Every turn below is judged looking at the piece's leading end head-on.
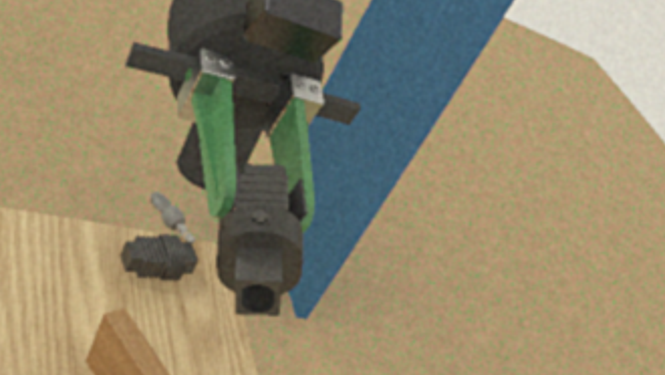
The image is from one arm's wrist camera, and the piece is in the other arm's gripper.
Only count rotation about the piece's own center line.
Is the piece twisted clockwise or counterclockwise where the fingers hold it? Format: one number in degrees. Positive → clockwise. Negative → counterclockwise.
-23

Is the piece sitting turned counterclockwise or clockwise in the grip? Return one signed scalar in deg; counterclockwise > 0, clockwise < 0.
23
